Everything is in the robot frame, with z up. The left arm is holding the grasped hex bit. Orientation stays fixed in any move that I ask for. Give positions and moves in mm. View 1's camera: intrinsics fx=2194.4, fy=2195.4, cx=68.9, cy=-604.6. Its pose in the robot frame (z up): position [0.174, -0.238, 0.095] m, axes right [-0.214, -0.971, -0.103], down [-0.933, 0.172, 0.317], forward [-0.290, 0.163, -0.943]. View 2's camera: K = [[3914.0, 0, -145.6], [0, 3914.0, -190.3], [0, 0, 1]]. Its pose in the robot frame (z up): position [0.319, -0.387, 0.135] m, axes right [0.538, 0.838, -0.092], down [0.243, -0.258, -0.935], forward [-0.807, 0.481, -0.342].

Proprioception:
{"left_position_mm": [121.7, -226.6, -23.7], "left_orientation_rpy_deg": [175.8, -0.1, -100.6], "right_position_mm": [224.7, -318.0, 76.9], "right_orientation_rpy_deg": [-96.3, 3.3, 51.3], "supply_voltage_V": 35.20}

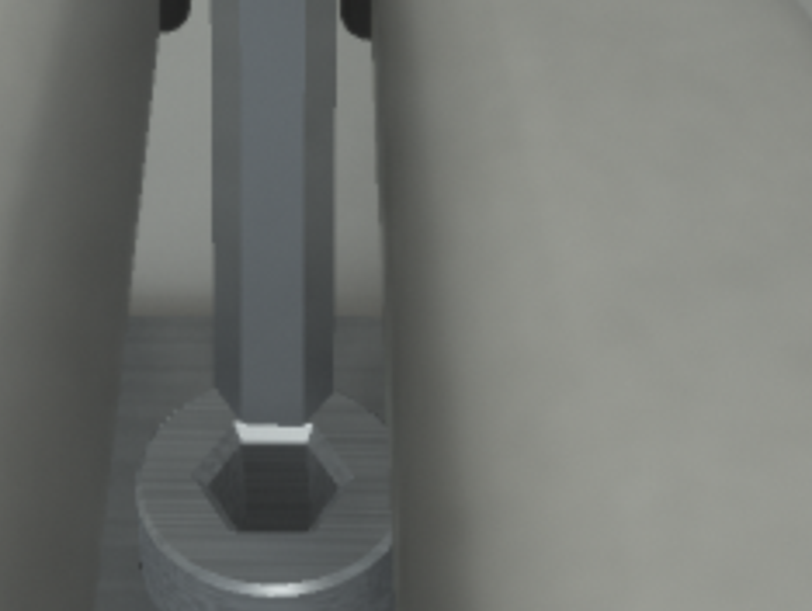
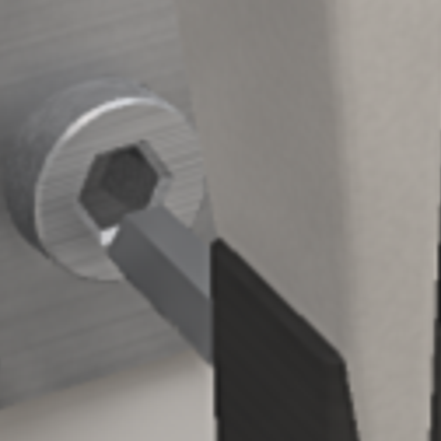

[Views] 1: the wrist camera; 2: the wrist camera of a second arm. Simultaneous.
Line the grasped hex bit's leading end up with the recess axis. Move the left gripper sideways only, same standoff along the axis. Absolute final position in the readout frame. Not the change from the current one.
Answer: [121.7, -226.4, -20.6]

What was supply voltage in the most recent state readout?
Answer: 35.20 V
